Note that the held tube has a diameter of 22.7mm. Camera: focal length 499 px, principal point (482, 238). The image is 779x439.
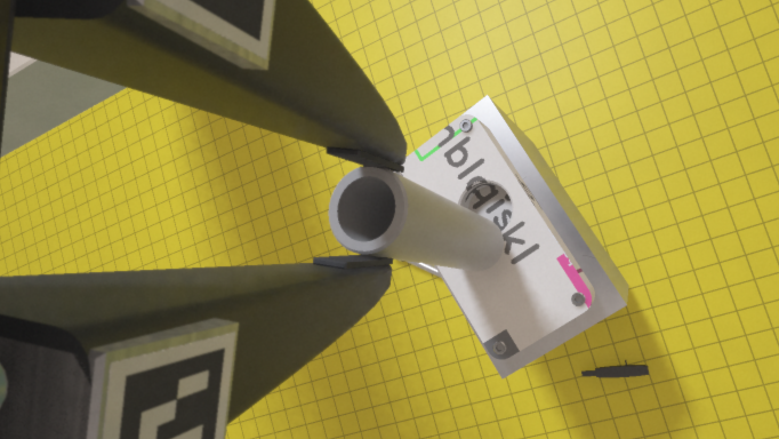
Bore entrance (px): (485, 209)
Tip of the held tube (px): (477, 244)
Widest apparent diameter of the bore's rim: 55 px
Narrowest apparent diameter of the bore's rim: 52 px
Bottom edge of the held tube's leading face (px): (473, 271)
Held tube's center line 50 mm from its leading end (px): (428, 228)
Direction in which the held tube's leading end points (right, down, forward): [0.31, 0.11, 0.95]
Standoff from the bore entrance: 0.19 cm
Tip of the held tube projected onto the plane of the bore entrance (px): (478, 244)
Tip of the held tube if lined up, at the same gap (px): (483, 209)
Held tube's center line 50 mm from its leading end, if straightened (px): (431, 243)

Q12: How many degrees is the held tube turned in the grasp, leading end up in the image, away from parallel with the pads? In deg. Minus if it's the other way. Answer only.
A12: -5

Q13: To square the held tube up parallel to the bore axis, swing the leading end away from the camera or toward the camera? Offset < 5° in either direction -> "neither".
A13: neither

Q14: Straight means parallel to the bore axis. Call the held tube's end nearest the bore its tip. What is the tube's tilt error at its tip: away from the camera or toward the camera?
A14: The tip is off by 2° toward the camera.

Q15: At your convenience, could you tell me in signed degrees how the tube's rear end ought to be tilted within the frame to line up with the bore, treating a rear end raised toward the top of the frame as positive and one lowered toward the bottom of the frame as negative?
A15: -5°

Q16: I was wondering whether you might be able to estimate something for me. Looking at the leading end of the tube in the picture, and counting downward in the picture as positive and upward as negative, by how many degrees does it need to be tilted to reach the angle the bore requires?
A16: -5°

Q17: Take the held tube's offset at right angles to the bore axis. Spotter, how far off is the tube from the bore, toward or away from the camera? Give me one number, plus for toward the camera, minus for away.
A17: -0.8 mm

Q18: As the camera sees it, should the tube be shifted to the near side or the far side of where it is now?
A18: the near side
